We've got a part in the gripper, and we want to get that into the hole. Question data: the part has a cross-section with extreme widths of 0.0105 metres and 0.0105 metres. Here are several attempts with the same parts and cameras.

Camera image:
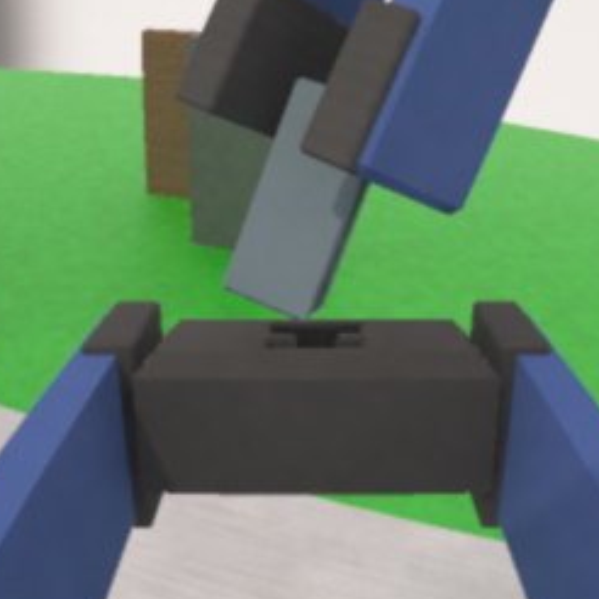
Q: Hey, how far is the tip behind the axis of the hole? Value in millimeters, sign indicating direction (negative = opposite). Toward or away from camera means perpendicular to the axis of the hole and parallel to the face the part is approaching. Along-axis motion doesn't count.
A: -1.6

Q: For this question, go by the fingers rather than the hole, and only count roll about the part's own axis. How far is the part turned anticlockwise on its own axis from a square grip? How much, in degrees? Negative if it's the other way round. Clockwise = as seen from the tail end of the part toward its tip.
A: 24

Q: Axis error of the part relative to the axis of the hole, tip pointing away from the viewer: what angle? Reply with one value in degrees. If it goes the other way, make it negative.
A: 2

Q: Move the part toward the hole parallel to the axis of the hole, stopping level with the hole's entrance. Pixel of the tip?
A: (274, 338)

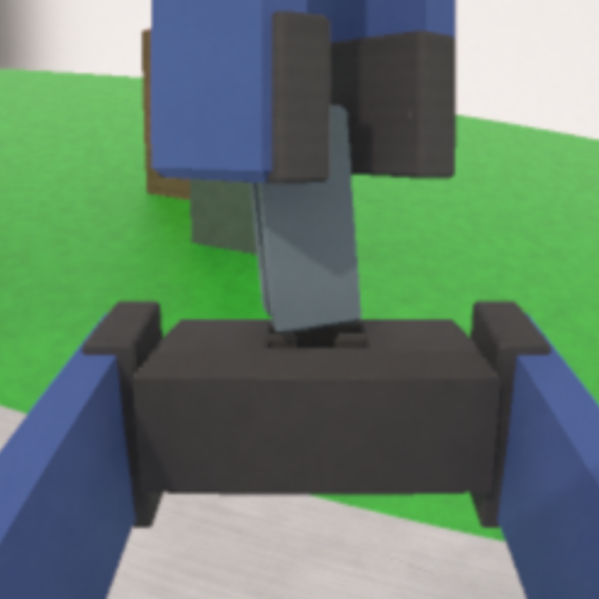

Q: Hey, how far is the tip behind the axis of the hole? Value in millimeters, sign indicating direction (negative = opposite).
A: 1.7

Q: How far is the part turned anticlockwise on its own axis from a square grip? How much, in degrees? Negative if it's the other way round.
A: -26

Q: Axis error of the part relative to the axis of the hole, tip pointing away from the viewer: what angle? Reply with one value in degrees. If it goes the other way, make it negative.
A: 5

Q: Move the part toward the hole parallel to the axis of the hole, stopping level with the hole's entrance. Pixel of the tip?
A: (310, 331)

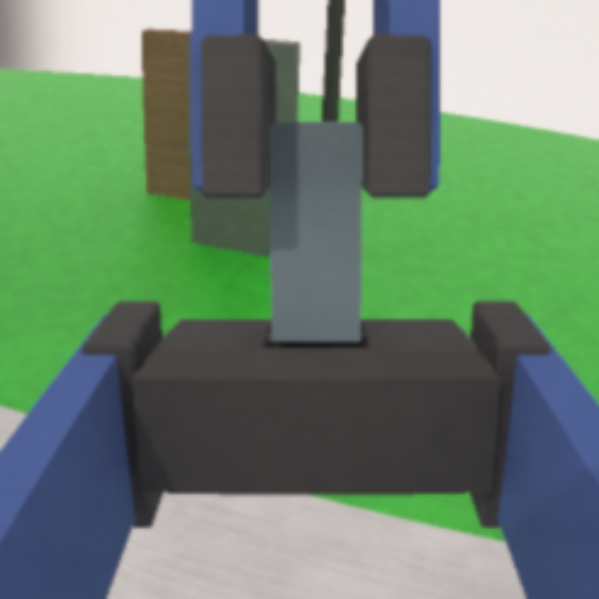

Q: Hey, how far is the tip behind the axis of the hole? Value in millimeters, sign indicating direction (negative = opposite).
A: 0.0

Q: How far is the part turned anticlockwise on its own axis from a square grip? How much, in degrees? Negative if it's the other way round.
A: 0

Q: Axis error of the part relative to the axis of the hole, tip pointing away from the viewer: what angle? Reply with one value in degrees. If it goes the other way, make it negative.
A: 0

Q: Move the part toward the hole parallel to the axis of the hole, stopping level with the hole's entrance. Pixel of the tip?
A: (316, 334)

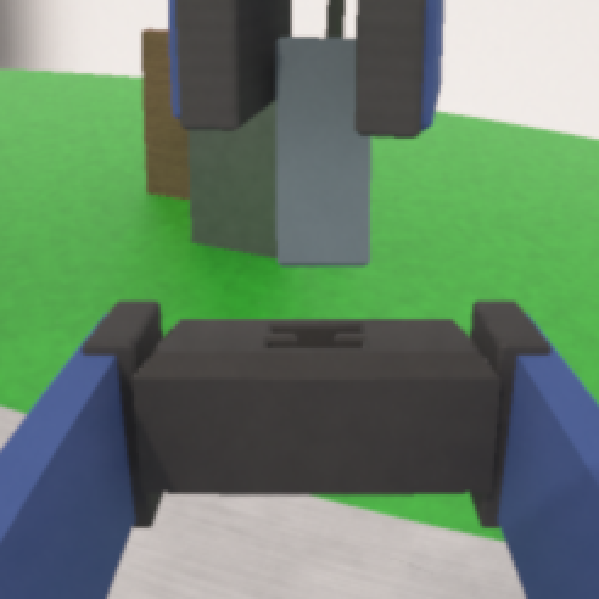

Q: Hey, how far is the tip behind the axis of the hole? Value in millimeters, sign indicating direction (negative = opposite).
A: -1.7

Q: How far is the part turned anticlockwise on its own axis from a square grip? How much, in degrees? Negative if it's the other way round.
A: 11

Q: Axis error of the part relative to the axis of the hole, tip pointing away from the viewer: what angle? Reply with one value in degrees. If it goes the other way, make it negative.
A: 0

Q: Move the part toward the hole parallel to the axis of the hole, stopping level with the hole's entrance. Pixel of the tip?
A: (322, 338)

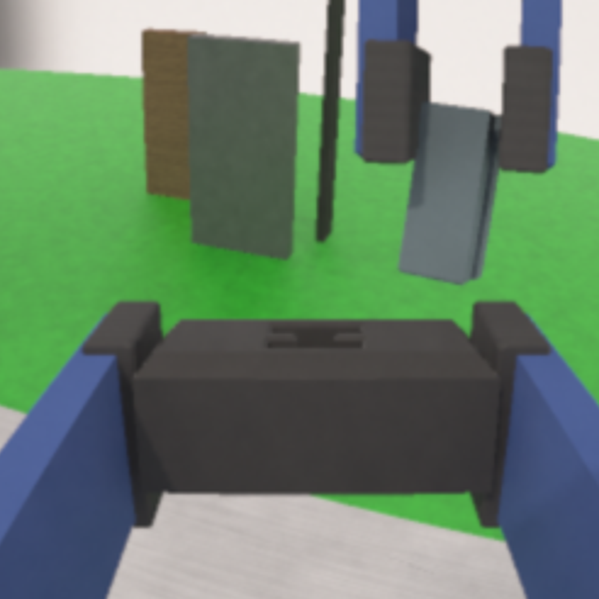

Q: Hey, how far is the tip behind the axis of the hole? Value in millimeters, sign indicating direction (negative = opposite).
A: 24.5

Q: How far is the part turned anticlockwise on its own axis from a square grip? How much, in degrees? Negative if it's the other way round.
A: -13

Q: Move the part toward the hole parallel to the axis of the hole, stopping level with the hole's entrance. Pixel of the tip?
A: (439, 297)

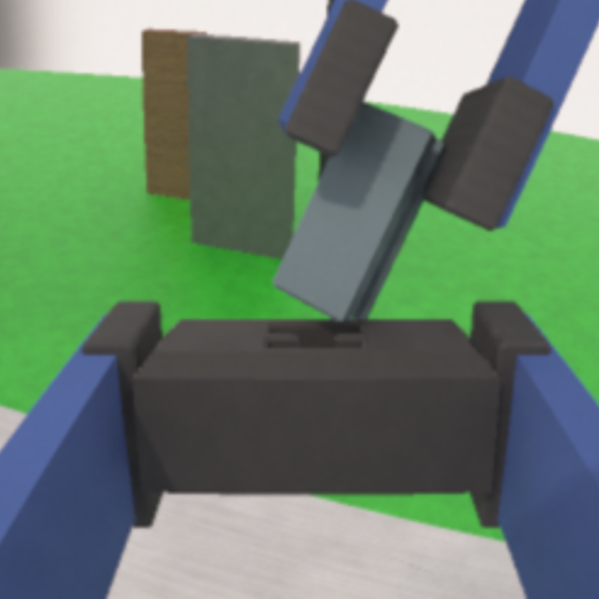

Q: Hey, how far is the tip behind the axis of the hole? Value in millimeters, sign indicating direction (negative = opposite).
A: 5.2

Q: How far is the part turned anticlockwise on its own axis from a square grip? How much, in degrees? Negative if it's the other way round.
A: -24

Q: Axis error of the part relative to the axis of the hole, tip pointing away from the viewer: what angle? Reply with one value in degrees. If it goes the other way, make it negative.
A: -1

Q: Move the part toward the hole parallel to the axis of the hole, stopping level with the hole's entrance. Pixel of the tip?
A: (320, 325)

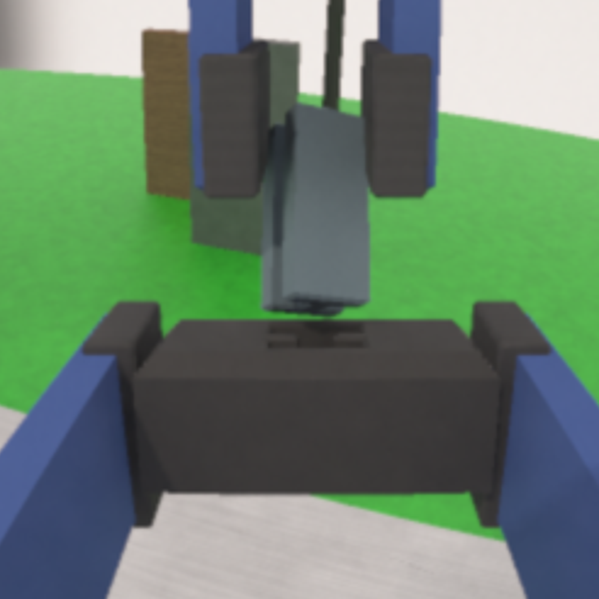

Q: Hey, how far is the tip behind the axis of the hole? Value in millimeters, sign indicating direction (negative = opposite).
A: 2.9

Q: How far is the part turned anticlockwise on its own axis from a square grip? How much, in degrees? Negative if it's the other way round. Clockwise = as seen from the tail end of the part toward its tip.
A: 26

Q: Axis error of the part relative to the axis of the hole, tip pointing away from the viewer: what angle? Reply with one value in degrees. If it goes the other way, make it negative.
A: -24

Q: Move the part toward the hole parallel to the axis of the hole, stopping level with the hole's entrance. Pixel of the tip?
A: (314, 329)
